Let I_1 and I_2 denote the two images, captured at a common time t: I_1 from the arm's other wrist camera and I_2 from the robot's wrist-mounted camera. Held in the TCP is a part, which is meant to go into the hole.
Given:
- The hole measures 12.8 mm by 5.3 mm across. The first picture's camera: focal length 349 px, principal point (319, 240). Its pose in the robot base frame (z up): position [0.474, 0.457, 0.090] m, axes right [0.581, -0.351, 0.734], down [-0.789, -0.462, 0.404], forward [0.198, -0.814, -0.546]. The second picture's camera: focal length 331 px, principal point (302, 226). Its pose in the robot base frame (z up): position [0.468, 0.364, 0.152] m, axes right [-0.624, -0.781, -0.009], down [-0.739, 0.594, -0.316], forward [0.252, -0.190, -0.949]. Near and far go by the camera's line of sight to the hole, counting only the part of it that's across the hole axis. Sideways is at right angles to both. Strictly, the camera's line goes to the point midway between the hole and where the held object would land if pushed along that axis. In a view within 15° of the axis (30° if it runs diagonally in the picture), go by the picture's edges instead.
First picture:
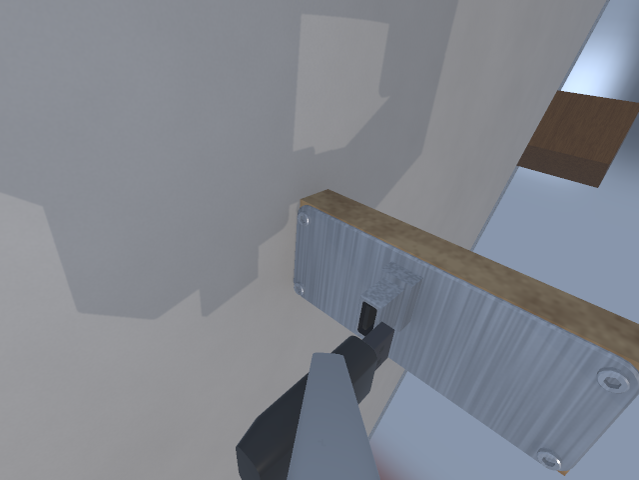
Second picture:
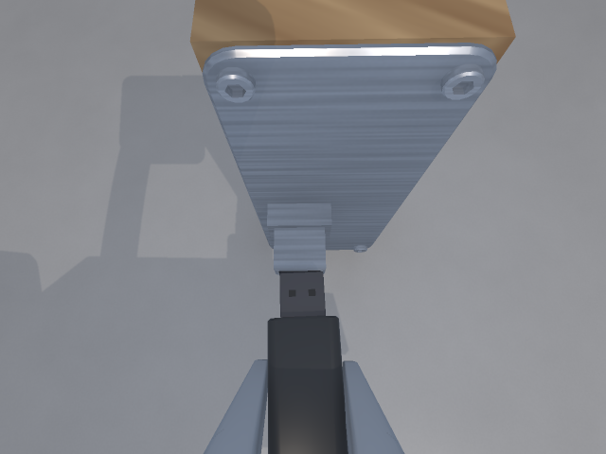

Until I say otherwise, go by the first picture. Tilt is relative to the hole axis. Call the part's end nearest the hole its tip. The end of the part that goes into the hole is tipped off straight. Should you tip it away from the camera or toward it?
away
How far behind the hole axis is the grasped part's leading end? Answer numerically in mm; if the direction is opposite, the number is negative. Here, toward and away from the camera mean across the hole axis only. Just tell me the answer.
-2.7
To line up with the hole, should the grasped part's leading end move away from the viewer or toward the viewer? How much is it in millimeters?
2.7 mm away
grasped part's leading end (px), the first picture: (385, 339)
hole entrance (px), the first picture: (366, 320)
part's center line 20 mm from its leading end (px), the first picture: (341, 382)
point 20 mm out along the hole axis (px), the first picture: (323, 357)
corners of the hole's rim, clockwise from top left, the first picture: (363, 300), (377, 309), (370, 340), (357, 331)
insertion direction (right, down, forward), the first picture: [0.67, -0.34, 0.66]
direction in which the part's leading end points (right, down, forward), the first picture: [0.67, -0.36, 0.64]
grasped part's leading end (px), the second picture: (301, 273)
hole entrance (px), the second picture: (299, 272)
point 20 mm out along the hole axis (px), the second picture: (300, 341)
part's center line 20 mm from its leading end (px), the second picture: (304, 349)
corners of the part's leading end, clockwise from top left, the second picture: (279, 272), (323, 270), (322, 274), (280, 275)
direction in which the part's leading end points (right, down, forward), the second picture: [-0.04, -0.95, 0.32]
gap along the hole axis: 1.8 mm
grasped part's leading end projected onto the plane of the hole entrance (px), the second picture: (301, 267)
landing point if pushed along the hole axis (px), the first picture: (388, 336)
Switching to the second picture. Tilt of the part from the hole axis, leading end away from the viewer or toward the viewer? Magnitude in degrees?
0°
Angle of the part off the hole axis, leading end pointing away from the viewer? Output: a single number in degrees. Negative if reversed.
0
